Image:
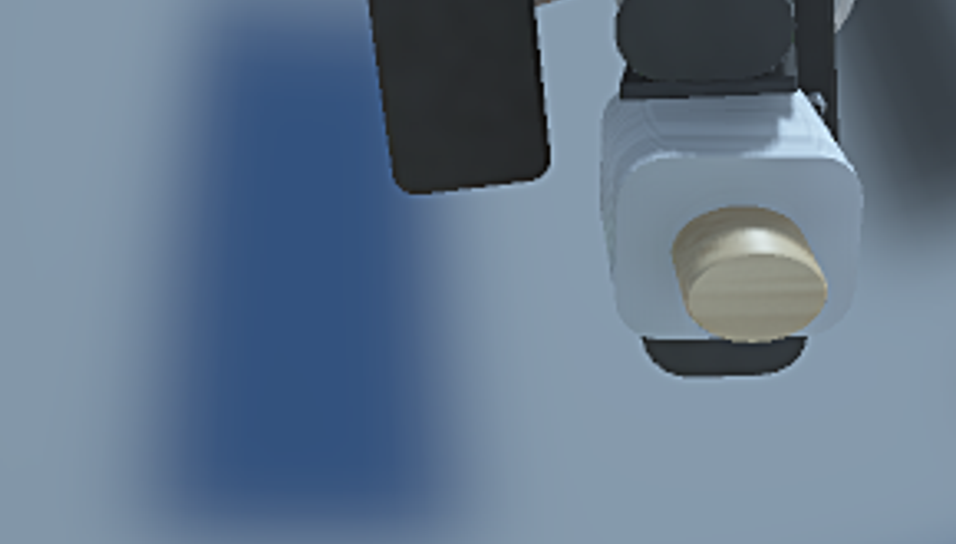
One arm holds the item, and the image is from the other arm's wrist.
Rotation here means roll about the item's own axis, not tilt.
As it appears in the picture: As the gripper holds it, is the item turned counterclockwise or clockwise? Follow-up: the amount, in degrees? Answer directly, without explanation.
clockwise, 6 degrees

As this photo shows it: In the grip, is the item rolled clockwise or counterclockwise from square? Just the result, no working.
clockwise

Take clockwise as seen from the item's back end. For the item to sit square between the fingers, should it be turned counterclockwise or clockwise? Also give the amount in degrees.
clockwise, 6 degrees

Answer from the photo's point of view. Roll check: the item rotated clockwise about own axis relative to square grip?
yes
